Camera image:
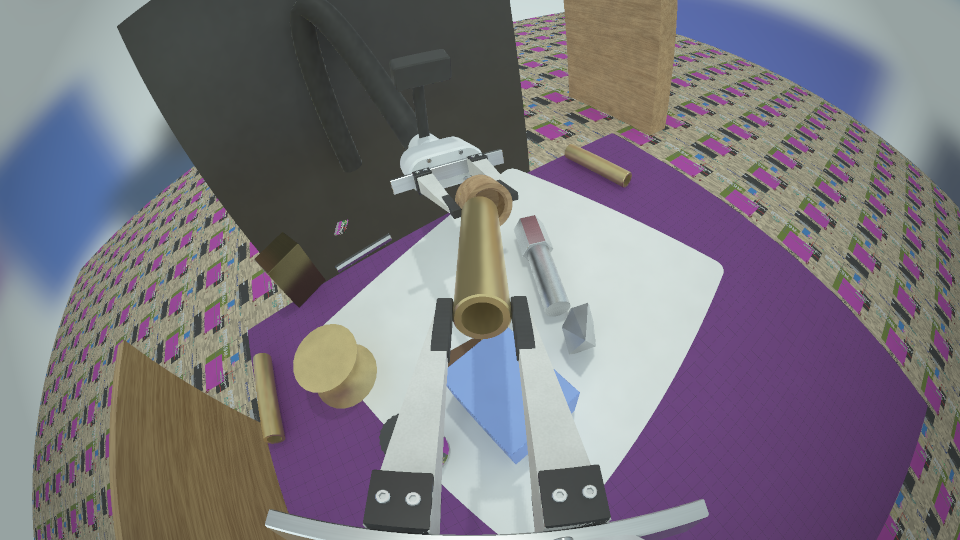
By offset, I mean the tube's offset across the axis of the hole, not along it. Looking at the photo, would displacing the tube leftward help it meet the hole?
No
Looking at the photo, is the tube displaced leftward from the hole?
Yes
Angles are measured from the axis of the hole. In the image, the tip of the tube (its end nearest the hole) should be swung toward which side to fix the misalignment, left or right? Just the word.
left
